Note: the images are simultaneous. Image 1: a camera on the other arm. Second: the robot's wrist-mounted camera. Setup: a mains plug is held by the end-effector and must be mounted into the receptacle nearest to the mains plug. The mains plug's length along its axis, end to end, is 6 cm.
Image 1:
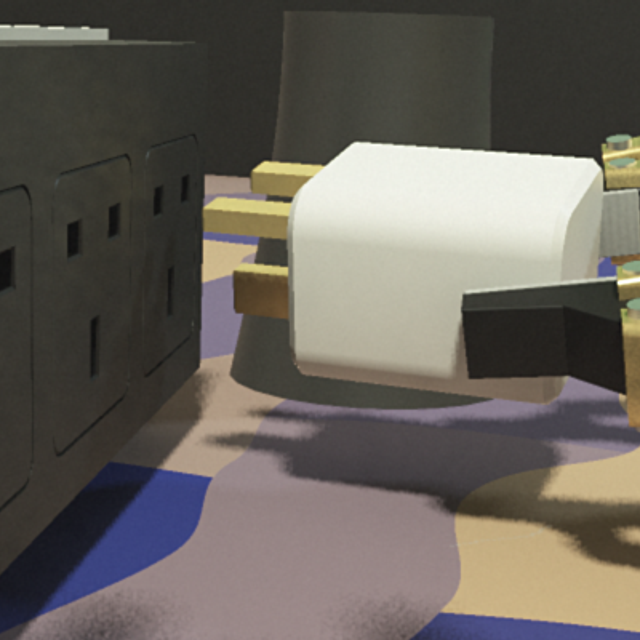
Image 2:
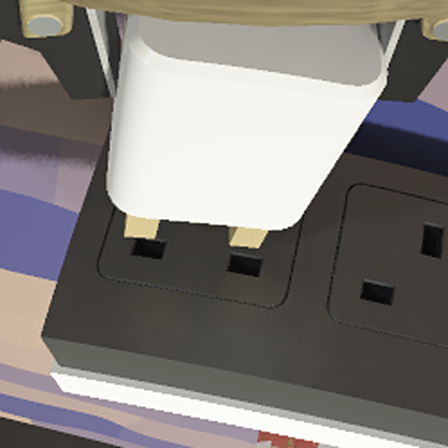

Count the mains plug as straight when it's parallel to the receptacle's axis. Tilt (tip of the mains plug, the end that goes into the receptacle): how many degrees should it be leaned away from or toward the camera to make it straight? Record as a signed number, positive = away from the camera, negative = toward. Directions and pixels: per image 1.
-12°
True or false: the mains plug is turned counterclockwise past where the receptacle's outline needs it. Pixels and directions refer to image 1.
True
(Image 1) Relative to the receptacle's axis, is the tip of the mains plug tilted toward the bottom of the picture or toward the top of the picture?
Up
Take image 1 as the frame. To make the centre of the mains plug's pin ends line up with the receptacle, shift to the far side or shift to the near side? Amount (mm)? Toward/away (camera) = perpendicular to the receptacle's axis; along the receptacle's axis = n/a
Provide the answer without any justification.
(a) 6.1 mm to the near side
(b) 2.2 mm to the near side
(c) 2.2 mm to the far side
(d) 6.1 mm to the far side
b
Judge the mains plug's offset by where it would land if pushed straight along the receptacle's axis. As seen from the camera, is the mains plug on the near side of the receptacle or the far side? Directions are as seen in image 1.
far
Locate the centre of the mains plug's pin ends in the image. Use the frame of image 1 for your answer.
(234, 247)
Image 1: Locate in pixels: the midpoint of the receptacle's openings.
(171, 250)
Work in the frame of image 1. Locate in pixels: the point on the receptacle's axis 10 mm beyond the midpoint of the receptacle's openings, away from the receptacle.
(227, 253)
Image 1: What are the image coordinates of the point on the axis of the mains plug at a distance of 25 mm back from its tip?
(371, 260)
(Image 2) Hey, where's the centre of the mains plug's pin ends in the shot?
(193, 196)
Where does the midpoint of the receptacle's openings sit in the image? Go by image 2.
(205, 220)
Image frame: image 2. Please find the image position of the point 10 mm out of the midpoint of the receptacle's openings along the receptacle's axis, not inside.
(204, 197)
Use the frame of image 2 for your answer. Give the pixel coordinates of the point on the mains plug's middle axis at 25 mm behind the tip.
(215, 130)
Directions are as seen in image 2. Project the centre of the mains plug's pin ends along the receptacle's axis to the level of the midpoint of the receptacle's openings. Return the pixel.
(194, 221)
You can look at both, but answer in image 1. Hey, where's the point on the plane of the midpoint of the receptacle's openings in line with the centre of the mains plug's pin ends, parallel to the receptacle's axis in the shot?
(174, 244)
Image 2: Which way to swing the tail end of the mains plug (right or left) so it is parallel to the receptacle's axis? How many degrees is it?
12 degrees left
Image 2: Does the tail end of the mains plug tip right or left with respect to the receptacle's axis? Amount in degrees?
12 degrees right
